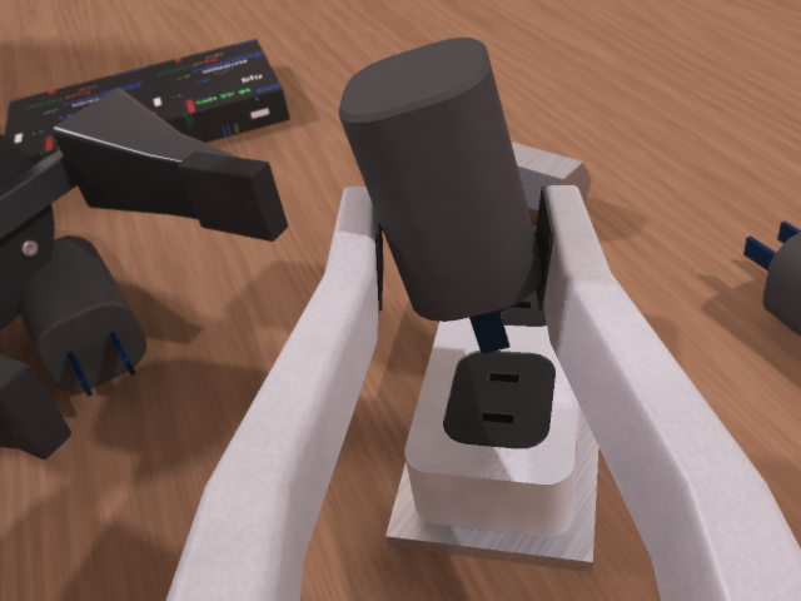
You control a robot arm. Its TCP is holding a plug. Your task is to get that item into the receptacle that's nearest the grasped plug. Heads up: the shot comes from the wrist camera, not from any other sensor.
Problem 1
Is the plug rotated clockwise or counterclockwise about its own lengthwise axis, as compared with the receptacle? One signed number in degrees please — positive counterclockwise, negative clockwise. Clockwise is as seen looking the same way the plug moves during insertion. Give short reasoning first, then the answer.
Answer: Across its lower end, its midline runs from [480, 334] to [508, 328]
Matched to the receptacle, that would run from [480, 332] to [507, 330]
So it's rolled about 12° counterclockwise
=> 12
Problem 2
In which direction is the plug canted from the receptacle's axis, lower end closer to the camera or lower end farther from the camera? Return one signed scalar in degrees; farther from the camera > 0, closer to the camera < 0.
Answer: -5
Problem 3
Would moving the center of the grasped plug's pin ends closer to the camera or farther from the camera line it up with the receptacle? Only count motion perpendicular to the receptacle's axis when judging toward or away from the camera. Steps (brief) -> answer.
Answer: Lower end at [494, 331], receptacle at [500, 396]
Gap along the axis ≈ 19.6 mm
Pushed straight in, it lands at [498, 392]
Its miss has a component of 4.1 px farther from the camera
Scale that way ≈ 3.16 px/mm
Offset = 4.1 / 3.16 = 1.3 mm
=> closer
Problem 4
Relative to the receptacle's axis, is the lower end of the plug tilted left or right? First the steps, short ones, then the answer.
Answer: Lower end at [494, 331]
50 mm back along its center line: [428, 127]
If it were straight, that would be at [478, 128]
The difference has a component of 50.2 px left
At about 5.49 px/mm, that's 50.2 / 5.49 = 9.1 mm
Its top leans asin(9.1 / 50) = 10° that way, so its lower end points right
=> right
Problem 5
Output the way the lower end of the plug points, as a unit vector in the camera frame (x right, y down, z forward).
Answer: [0.31, 0.78, 0.54]
